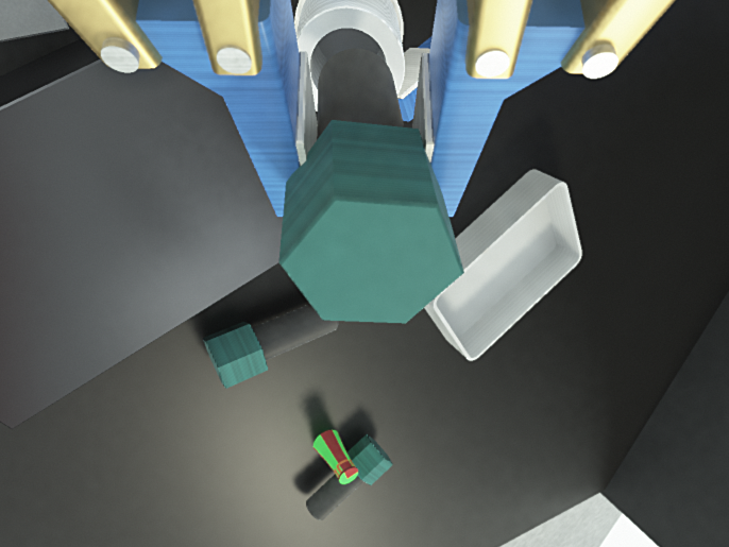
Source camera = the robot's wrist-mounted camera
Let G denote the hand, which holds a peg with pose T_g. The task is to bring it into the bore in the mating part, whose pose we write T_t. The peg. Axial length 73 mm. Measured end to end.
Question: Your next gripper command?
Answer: Swing the peg's tail end 2 degrees to the left, pivoting on its tip. Shift the peg 0.20 cm to the left. Then guide it straight in.
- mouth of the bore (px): (348, 69)
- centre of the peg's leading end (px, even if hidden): (355, 85)
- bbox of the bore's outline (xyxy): [310, 28, 386, 106]
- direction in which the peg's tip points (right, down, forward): [-0.09, -0.73, 0.67]
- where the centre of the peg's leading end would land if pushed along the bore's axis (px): (355, 69)
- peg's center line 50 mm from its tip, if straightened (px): (356, 192)
